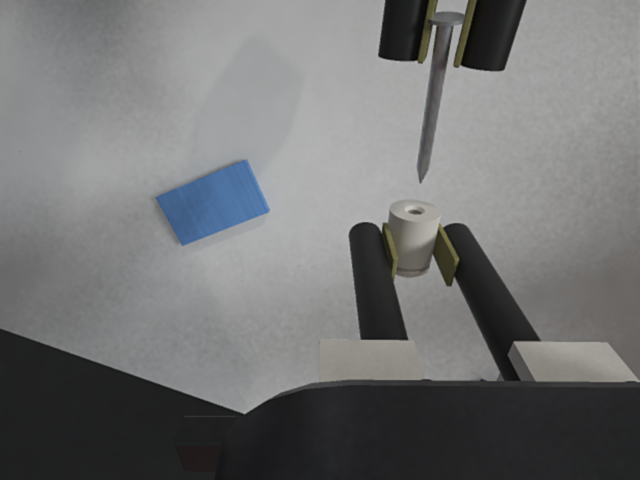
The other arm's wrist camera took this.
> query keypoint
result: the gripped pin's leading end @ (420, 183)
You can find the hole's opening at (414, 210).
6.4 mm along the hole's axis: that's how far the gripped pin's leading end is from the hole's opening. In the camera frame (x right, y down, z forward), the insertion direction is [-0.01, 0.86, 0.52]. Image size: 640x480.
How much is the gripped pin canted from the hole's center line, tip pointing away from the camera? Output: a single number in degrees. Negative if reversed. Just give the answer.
+14
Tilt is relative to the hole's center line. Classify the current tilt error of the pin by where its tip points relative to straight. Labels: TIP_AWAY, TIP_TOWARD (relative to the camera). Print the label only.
TIP_AWAY
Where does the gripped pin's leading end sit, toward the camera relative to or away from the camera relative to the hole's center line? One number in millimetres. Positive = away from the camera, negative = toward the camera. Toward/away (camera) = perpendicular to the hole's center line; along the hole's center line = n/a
+10.6
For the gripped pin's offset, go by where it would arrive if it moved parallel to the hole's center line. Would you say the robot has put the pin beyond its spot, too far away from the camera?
Yes
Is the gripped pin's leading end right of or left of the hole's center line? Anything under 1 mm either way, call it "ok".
ok
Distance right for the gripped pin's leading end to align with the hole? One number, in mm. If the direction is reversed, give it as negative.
-0.4
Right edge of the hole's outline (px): (422, 211)
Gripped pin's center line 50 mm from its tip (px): (442, 39)
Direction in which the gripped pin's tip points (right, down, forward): [0.07, 0.71, 0.70]
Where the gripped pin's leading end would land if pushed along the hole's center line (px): (417, 198)
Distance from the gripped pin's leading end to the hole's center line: 10.6 mm
